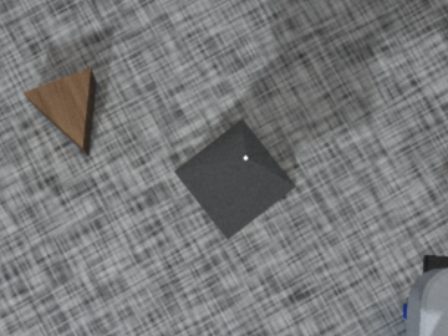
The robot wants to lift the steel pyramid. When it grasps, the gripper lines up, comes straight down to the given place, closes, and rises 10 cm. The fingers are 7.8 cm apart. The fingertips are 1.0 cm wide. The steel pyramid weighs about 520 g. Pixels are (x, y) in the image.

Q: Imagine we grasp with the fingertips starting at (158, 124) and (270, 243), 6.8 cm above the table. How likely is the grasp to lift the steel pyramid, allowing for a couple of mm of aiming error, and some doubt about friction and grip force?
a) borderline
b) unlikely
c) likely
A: b
